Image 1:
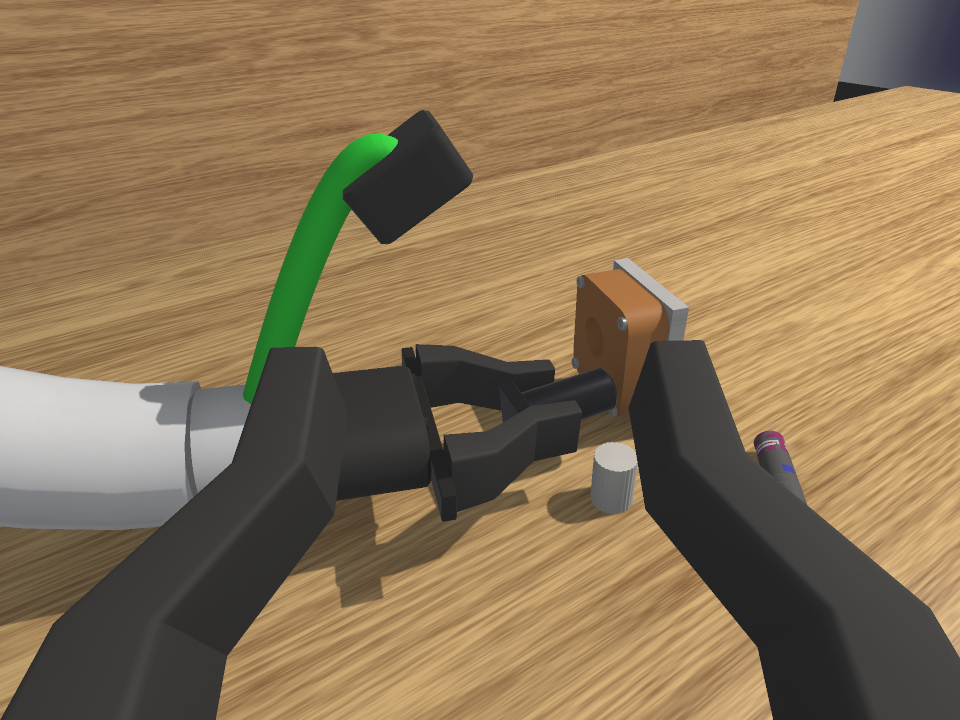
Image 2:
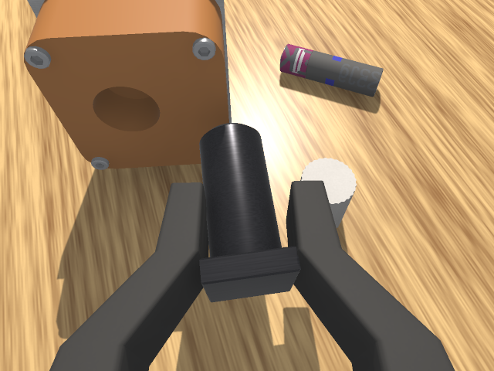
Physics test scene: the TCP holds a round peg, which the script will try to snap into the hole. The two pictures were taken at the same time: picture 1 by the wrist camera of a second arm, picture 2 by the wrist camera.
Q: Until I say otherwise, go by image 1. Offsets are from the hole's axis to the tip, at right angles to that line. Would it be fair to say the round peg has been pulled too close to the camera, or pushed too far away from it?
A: pulled

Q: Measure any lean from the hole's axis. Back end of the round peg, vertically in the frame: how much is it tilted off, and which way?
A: 6°, down

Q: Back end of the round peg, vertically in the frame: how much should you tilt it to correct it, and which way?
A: 6°, up

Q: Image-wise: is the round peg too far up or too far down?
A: Too far down

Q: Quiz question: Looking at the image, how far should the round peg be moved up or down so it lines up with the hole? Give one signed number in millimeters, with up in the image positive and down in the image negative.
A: +27 mm

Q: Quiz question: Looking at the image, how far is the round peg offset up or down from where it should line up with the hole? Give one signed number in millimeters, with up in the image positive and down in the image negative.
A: -27 mm
